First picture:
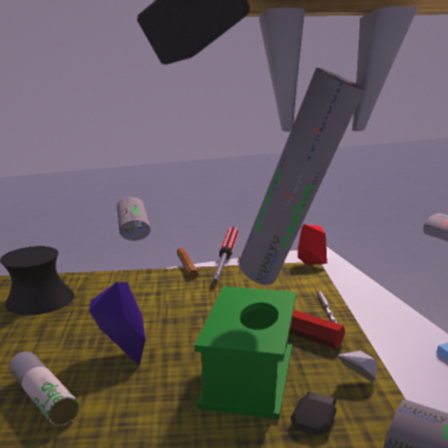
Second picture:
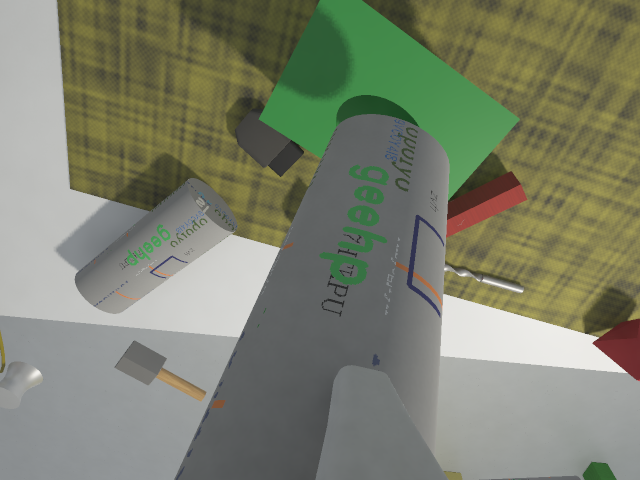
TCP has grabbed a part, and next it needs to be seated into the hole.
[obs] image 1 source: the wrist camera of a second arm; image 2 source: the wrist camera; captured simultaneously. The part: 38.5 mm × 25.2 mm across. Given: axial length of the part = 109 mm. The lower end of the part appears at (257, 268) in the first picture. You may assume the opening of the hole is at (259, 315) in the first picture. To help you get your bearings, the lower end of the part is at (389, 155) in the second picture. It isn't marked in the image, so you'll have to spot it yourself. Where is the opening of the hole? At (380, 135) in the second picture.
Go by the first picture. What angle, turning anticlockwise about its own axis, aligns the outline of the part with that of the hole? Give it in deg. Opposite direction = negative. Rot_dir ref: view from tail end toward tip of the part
-13

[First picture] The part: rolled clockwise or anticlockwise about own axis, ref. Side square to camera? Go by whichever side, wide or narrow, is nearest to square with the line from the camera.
Anticlockwise

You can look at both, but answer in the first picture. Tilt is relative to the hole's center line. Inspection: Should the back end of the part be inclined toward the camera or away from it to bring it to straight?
The back end should be inclined 3° away from the camera.

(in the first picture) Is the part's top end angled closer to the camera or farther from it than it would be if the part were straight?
It's angled closer to the camera.

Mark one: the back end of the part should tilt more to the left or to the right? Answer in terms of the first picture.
left

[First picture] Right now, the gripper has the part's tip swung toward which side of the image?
Left
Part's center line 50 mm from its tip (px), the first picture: (290, 192)
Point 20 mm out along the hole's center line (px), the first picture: (260, 287)
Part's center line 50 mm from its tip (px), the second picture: (360, 277)
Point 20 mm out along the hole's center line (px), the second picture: (384, 149)
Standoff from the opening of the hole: 33 mm
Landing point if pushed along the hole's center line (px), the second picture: (382, 130)
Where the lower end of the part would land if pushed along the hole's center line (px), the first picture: (256, 315)
